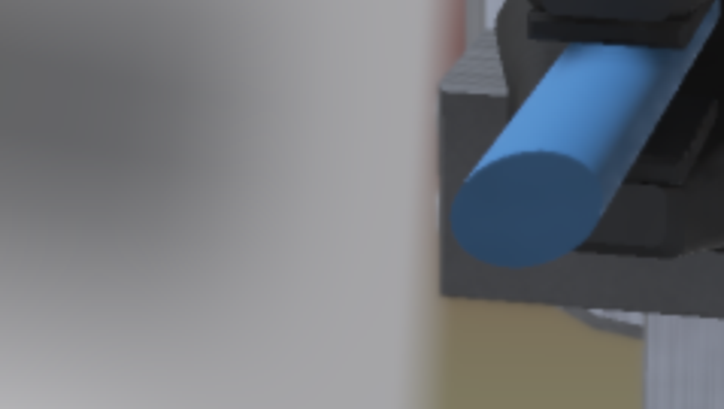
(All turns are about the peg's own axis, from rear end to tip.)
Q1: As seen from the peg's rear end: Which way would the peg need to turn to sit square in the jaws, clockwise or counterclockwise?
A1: counterclockwise
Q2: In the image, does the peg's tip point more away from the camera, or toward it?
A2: toward
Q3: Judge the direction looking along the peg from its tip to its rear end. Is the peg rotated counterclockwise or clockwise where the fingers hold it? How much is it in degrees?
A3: 24° counterclockwise
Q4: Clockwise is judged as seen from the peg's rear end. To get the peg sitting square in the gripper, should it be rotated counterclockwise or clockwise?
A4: counterclockwise
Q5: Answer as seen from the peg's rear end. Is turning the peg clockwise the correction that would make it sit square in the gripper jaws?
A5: no
